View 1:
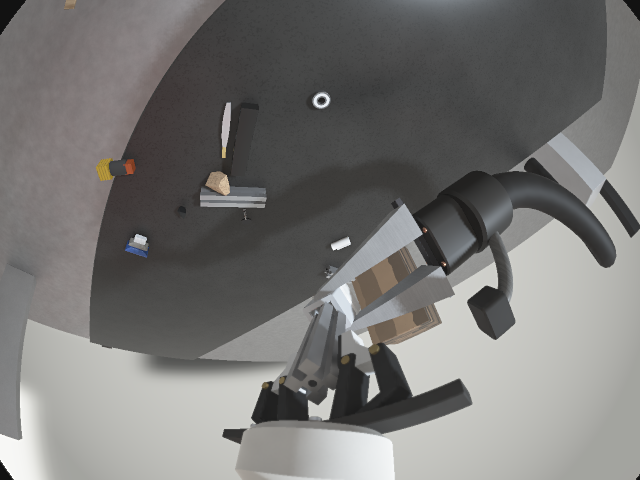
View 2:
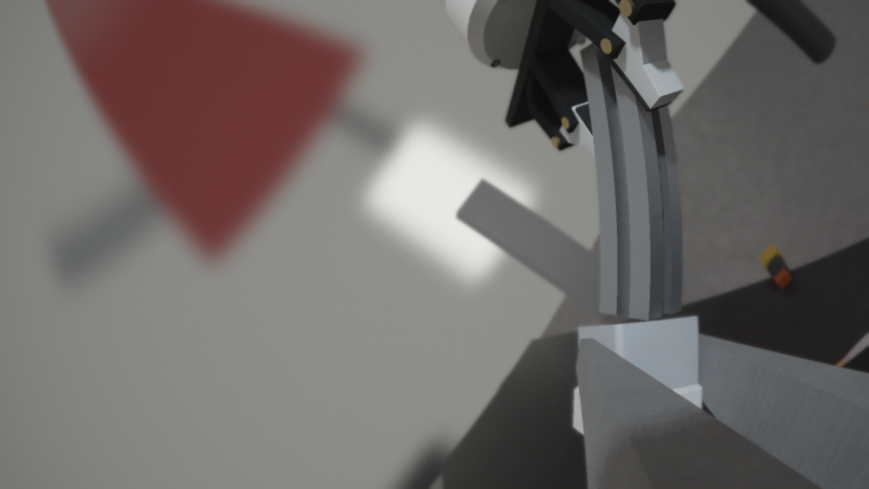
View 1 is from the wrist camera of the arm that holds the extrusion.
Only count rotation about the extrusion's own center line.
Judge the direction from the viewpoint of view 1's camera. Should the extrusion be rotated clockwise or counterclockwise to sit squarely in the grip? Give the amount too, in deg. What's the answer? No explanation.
21.8° clockwise
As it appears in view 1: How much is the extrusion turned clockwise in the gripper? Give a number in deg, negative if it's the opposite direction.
-21.8
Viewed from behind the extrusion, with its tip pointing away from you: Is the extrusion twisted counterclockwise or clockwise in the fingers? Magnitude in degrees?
21.8° counterclockwise
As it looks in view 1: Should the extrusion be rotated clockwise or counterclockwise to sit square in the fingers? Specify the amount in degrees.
21.8° clockwise
